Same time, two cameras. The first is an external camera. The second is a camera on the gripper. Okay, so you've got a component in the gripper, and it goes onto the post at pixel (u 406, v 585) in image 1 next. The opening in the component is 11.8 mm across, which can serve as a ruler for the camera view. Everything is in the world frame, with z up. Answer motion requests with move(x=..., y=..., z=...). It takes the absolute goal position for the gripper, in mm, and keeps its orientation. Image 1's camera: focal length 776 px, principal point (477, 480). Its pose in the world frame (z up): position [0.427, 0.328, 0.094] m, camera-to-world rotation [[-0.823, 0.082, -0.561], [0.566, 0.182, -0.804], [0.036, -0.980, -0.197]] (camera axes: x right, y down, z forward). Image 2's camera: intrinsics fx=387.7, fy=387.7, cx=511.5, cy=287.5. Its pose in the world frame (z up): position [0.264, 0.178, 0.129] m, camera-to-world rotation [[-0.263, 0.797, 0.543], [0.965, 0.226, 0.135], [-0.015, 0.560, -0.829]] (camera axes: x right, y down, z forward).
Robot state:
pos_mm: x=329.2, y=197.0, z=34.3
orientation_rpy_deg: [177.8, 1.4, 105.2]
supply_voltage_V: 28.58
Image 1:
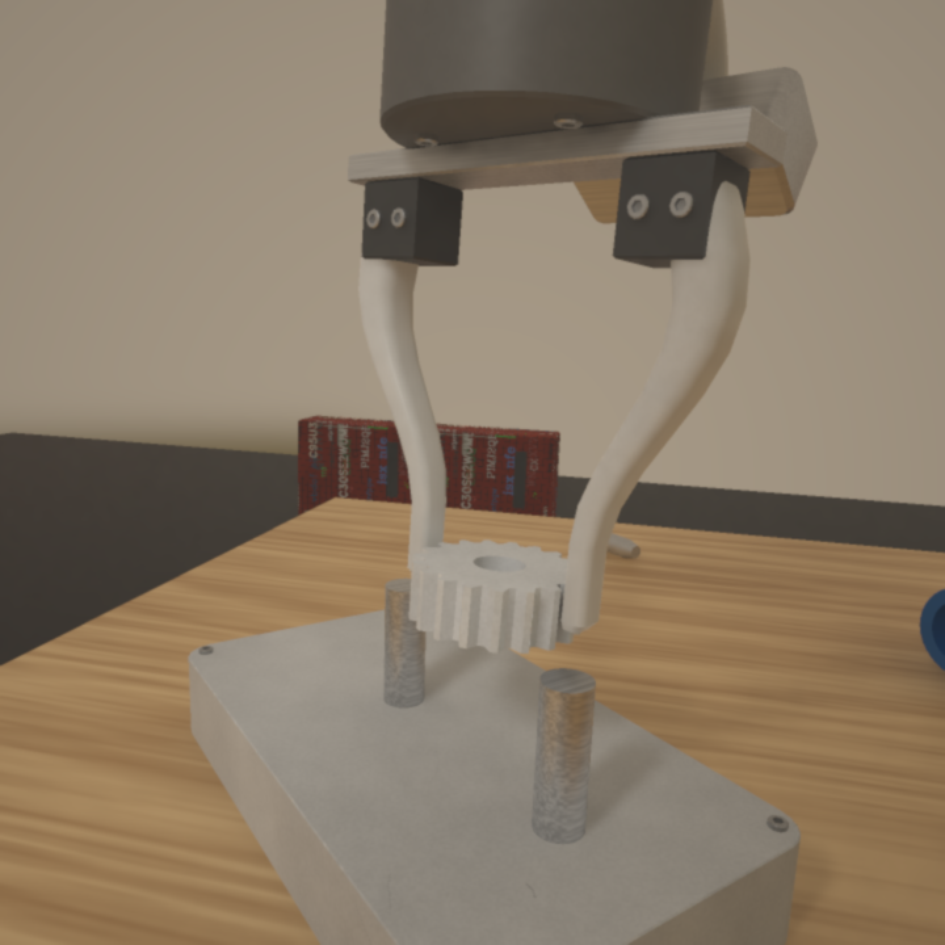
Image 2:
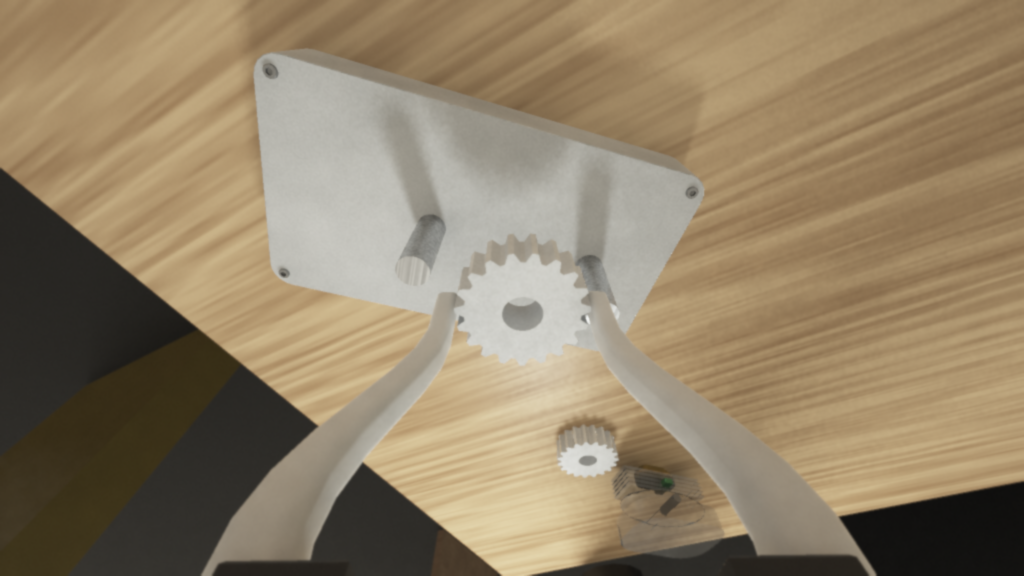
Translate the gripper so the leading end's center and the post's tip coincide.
move(x=332.8, y=163.3, z=32.4)
